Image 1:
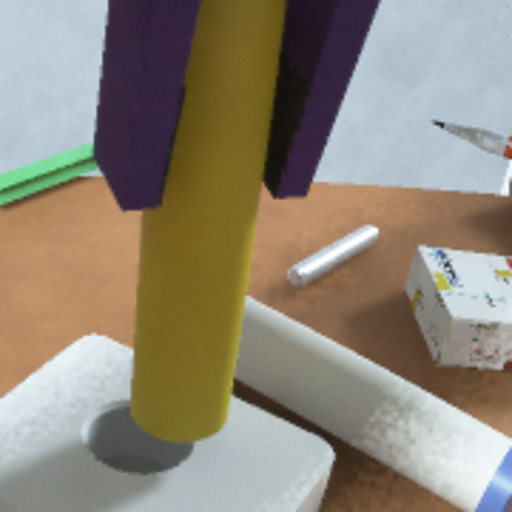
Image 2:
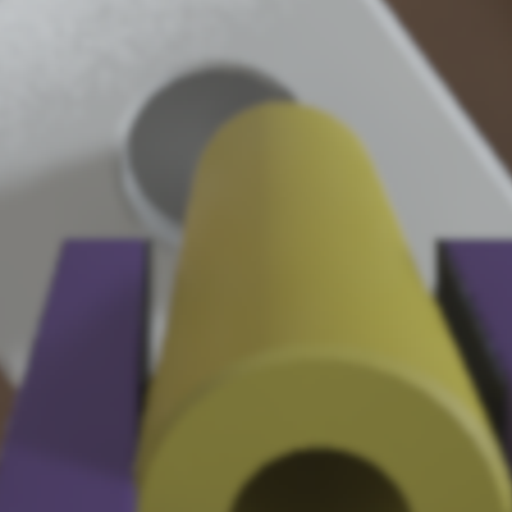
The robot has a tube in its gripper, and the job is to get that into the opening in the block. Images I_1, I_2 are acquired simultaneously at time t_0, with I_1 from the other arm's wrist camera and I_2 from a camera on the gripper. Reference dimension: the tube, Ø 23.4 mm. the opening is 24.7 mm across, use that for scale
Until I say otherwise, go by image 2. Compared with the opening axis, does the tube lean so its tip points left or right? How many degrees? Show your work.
Tip at (285, 193)
50 mm back along its center line: (296, 298)
If it were straight, that would be at (326, 284)
The difference has a component of 29.5 px left
At about 10.65 px/mm, that's 29.5 / 10.65 = 2.8 mm
Its back end leans asin(2.8 / 50) = 3° that way, so its tip points right
Answer: Right, 3°

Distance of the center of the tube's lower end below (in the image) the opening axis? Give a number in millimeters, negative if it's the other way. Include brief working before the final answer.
Tip at (285, 193), opening at (215, 163)
Gap along the axis ≈ 8.8 mm
Pushed straight in, it lands at (280, 182)
Its miss has a component of 18.8 px down in the image
Scale that way ≈ 7.52 px/mm
Offset = 18.8 / 7.52 = 2.5 mm
Answer: 2.5

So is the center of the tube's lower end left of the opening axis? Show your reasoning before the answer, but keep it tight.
Tip at (285, 193), opening at (215, 163)
Gap along the axis ≈ 8.8 mm
Pushed straight in, it lands at (280, 182)
Its miss has a component of 65.2 px right
Scale that way ≈ 7.59 px/mm
Offset = 65.2 / 7.59 = 8.6 mm
Answer: No

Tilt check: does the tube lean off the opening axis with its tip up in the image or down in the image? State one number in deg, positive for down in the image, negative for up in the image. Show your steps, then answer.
Tip at (285, 193)
50 mm back along its center line: (296, 298)
If it were straight, that would be at (326, 284)
The difference has a component of 14.6 px down in the image
At about 10.5 px/mm, that's 14.6 / 10.5 = 1.4 mm
Its back end leans asin(1.4 / 50) = 2° that way, so its tip points up in the image
Answer: -2
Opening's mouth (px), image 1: (138, 435)
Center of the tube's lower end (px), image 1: (179, 408)
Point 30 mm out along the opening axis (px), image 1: (150, 333)
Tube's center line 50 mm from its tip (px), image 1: (198, 226)
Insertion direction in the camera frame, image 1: [-0.09, 0.74, 0.67]
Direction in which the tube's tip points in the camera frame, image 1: [-0.04, 0.71, 0.70]
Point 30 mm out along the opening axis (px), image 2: (223, 203)
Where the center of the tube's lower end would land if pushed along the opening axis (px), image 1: (174, 435)
